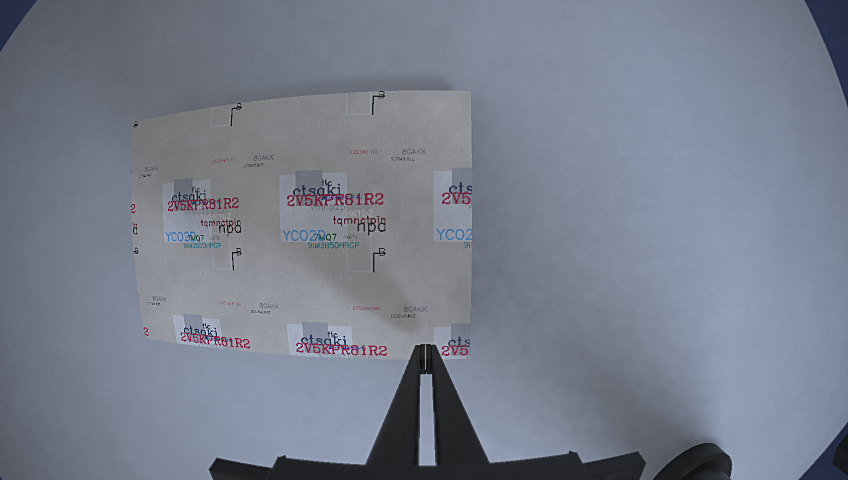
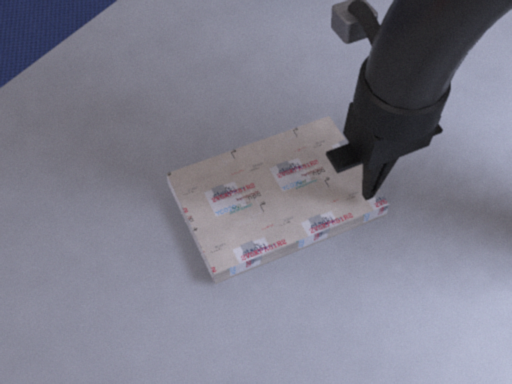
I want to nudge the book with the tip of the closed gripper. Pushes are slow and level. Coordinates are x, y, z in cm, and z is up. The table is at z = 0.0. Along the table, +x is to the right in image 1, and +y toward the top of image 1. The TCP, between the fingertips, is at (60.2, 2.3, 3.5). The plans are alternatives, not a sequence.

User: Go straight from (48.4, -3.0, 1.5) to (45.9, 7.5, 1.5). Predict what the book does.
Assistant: It slides, and turns clockwise by about 30° (seen from above).

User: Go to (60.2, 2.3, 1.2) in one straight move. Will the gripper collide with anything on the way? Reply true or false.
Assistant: true

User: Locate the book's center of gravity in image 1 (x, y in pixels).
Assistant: (280, 228)

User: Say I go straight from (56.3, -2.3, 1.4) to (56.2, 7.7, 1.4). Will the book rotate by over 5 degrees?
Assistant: Yes.

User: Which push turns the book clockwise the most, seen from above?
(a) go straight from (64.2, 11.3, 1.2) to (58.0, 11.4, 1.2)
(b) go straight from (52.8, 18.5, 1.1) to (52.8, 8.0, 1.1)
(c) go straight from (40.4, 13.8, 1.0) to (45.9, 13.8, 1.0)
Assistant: (c)

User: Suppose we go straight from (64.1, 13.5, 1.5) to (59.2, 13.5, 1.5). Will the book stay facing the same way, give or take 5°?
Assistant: No.
